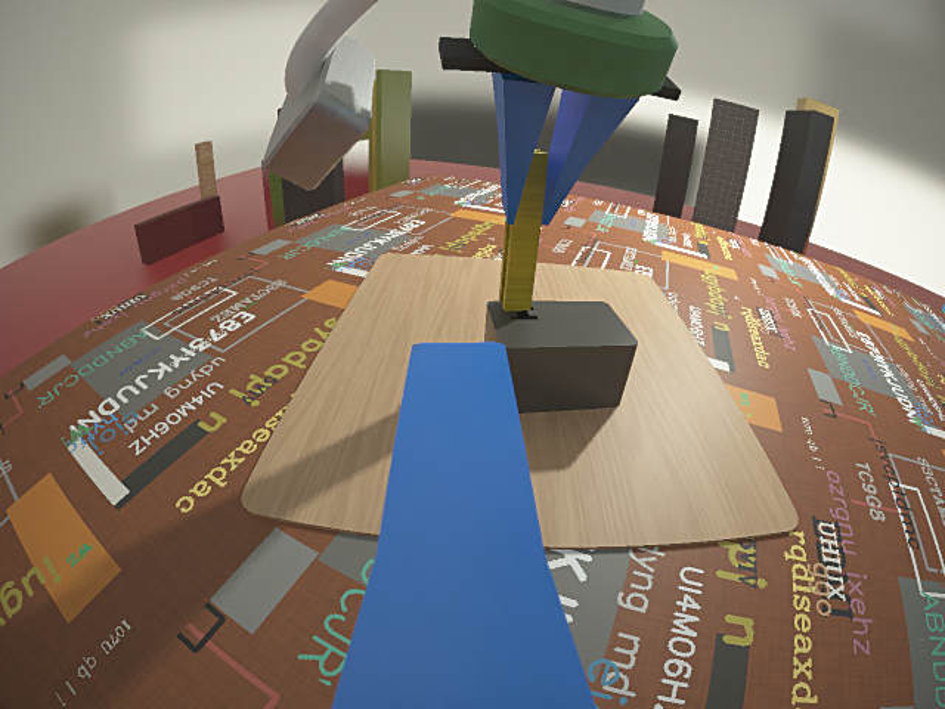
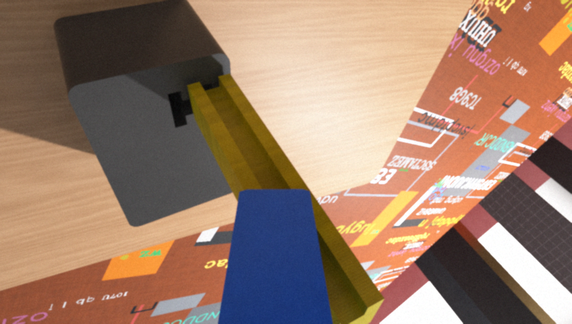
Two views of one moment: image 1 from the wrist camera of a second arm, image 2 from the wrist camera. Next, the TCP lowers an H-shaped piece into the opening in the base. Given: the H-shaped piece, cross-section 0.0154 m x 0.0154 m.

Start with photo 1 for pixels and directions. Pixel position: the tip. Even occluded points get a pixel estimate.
[514, 304]
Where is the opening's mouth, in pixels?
[522, 312]
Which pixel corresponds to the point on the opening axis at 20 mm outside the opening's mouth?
[526, 280]
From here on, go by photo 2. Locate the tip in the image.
[211, 96]
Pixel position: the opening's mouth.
[193, 106]
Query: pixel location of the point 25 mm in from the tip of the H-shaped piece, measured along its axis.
[238, 142]
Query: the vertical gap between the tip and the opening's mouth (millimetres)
2.0
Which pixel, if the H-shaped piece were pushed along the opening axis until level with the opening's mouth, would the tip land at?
[209, 93]
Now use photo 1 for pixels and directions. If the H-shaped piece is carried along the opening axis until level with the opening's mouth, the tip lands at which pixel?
[514, 307]
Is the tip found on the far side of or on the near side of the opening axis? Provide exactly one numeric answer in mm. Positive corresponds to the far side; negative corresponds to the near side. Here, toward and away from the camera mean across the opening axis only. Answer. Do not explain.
+5.6
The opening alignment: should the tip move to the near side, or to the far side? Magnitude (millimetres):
5.6 mm to the near side
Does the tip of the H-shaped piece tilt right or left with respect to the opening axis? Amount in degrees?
0°
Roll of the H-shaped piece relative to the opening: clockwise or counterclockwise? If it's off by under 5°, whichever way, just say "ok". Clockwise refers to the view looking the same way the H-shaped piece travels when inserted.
ok
